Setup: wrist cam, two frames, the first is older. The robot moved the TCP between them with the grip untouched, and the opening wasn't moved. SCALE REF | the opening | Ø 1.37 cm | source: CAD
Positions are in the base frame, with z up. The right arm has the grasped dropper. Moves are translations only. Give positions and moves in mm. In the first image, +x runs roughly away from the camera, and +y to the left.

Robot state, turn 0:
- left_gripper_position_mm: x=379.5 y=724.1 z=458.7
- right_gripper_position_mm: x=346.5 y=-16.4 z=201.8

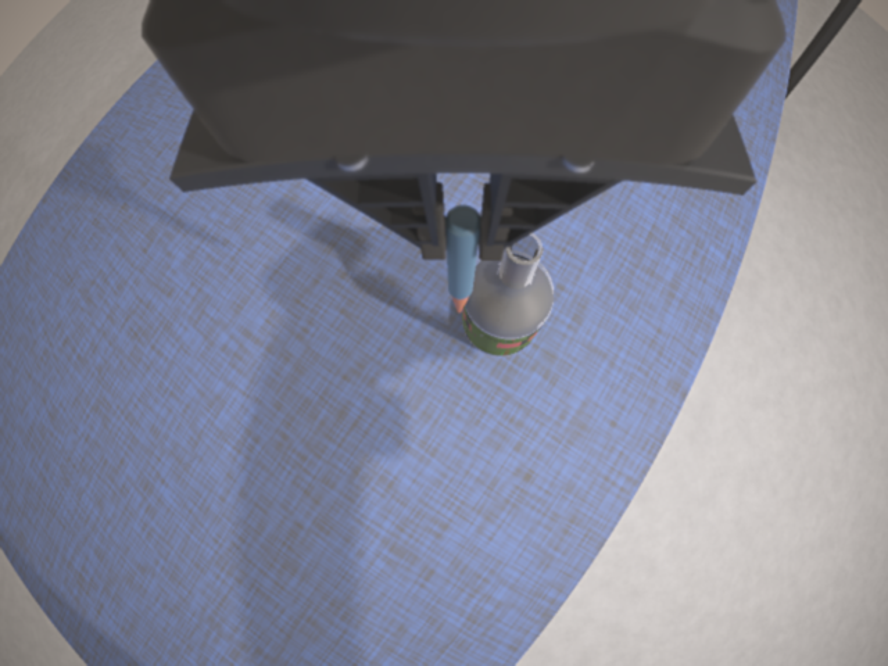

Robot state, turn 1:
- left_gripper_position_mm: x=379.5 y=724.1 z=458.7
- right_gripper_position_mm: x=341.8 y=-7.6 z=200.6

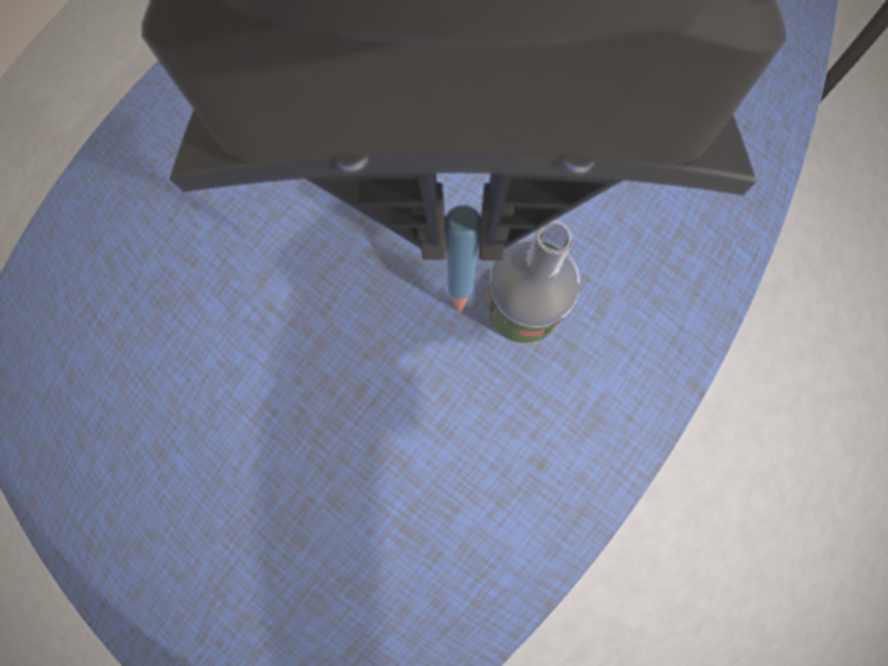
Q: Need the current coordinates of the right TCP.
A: x=341.8 y=-7.6 z=200.6

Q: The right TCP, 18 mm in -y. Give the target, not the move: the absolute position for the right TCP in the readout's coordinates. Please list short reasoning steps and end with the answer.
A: Now at x=341.8 y=-7.6 z=200.6
Move by x=0.0 y=-18.0 z=0.0
x: 341.8 + 0.0 = 341.8
y: -7.6 - 18.0 = -25.6
z: 200.6 + 0.0 = 200.6
Answer: x=341.8 y=-25.6 z=200.6
